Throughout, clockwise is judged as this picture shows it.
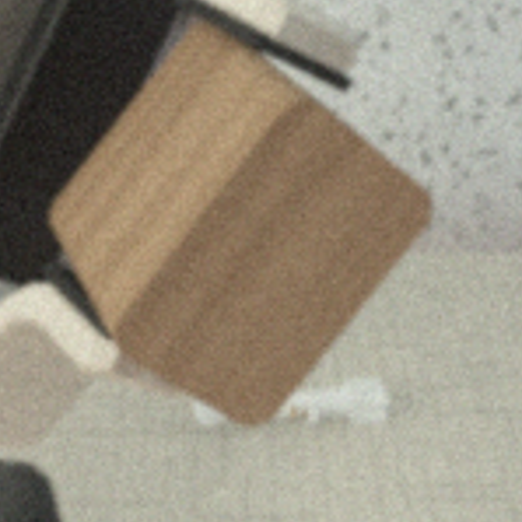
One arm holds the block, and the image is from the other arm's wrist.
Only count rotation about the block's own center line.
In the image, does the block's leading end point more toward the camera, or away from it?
Toward

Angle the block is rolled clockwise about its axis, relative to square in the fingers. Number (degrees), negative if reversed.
11

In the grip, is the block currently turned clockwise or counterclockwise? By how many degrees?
11° clockwise
